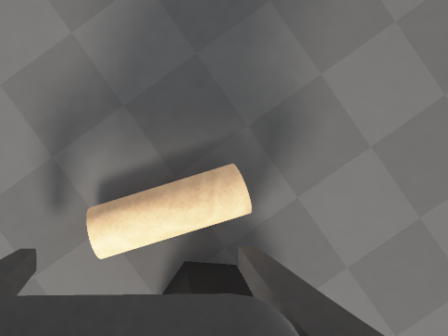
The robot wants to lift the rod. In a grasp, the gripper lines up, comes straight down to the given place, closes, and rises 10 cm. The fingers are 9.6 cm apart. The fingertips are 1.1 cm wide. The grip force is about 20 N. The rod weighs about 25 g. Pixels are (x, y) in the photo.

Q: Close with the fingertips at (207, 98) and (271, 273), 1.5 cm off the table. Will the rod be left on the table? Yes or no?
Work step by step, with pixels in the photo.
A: Way in: clear.
The fingers overlap it by 1.1 cm from their tips.
Width at the pads: 2.5 cm
Once gripped, the pads press on it about 5° from head-on.
Weight: about 25 g
Center of mass: (168, 210), 3.8 cm horizontally from the middle of where it's gripped
The pads can hold that.
Answer: No
